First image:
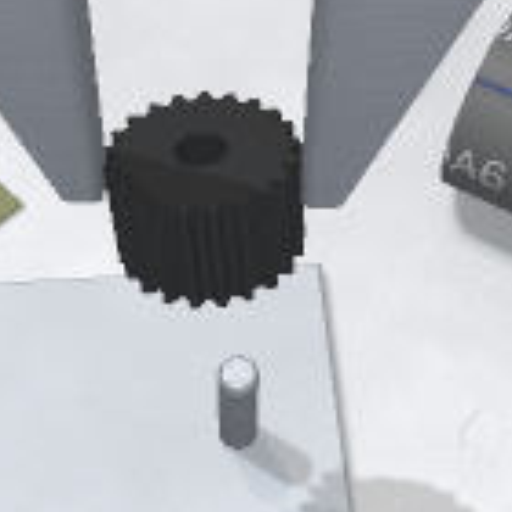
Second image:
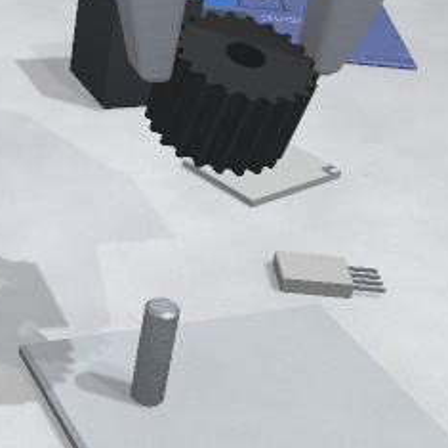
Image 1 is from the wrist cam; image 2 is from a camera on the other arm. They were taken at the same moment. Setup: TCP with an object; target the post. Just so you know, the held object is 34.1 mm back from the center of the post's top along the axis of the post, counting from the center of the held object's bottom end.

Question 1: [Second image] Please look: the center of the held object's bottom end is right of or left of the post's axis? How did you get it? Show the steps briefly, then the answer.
Leading end at (214, 127), post at (163, 305)
Gap along the axis ≈ 34.1 mm
Pushed straight on, it lands at (181, 303)
Its miss has a component of 17.5 px right
Scale that way ≈ 5.89 px/mm
Offset = 17.5 / 5.89 = 3.0 mm
=> right
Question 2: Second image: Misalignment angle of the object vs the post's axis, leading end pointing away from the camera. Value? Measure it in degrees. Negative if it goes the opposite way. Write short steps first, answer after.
If it were straight, the object would be seen about 65° from end-on
It's seen about 55° from end-on
Its upper end leans 65 - 55 = 10° toward the camera, so its leading end points away from the camera
=> 10
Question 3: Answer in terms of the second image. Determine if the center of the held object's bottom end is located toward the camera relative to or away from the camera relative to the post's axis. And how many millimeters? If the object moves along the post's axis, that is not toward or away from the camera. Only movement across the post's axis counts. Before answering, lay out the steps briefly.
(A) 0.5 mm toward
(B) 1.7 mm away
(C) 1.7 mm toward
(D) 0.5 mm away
The second image: leading end at (214, 127), post at (163, 305)
The first image: leading end at (211, 243), post at (238, 372)
Let g be the gap along the axis, d the offset away from the second image's camera, and s the offset to the right in the second image
s ≈ 3.0 mm
In the second image it looks 29.5 mm out along the axis: 0.84 g + 0.55 d = 29.5
In the first image it looks 15.9 mm out along the axis: 0.47 g - 0.78 d + 0.41 s = 15.9
Solving: g = 34.0 mm, d = 1.7 mm
=> B
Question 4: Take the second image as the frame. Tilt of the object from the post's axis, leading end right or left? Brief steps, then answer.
Leading end at (214, 127)
10 mm back along its center line: (235, 78)
If it were straight, that would be at (224, 69)
The difference has a component of 12.0 px right
At about 6.61 px/mm, that's 12.0 / 6.61 = 1.8 mm
Its upper end leans asin(1.8 / 10) = 10° that way, so its leading end points left
=> left
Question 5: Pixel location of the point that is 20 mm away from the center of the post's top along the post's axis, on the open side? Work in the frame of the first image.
(239, 301)
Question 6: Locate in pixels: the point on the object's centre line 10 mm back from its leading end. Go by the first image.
(204, 179)
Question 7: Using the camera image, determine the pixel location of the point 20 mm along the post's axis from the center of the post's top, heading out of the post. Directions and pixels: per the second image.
(180, 205)
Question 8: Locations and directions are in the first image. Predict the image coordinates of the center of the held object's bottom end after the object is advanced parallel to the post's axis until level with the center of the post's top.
(214, 373)
